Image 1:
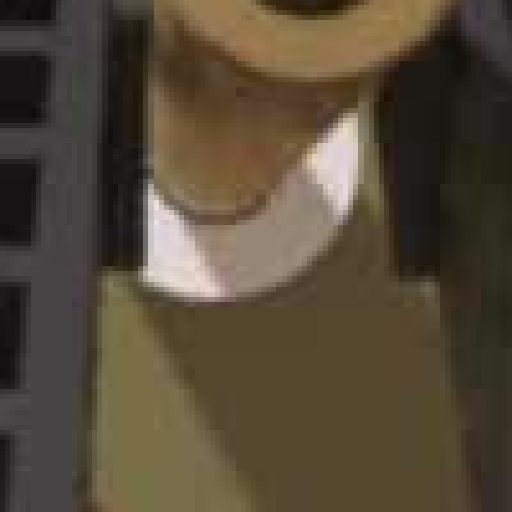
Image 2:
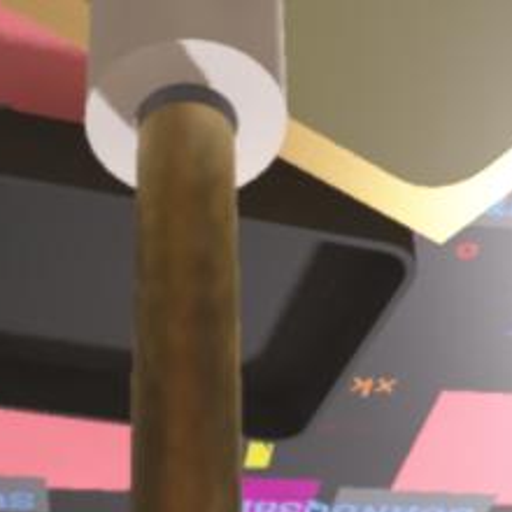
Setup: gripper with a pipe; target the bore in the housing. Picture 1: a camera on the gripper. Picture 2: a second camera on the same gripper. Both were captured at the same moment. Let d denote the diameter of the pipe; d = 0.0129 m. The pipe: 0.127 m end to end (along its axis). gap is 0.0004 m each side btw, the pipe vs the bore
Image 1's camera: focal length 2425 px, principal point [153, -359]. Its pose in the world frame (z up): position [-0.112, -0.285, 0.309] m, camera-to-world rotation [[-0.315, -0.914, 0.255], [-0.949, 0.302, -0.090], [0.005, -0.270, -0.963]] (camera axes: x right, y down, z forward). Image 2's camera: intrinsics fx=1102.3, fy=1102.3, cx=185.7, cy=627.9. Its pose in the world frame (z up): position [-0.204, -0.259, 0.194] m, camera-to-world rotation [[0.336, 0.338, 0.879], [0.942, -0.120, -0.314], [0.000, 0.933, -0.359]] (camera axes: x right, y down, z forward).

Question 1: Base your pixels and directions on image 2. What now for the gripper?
It's lined up and straight, so slide it straight in.

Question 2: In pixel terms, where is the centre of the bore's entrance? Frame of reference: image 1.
[216, 149]

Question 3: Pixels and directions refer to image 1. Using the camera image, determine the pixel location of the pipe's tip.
[217, 145]

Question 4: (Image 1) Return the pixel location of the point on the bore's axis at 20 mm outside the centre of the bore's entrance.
[223, 133]

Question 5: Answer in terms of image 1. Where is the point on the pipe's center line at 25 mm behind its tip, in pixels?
[226, 123]

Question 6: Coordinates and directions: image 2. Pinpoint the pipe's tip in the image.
[186, 141]

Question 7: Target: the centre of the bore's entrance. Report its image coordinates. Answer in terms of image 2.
[186, 125]

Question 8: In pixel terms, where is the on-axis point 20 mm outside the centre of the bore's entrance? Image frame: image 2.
[186, 248]

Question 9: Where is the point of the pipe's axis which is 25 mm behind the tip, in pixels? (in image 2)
[186, 299]

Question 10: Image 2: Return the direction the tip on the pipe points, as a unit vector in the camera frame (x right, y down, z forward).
[0.00, -0.93, 0.36]

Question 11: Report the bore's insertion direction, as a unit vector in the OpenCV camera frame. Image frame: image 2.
[0.00, -0.93, 0.36]

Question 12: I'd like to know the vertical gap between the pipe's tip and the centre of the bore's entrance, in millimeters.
2.5

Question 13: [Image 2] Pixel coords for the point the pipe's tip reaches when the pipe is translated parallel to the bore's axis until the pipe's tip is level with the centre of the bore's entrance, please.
[186, 127]

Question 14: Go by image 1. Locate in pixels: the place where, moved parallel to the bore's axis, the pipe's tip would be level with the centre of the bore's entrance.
[216, 146]
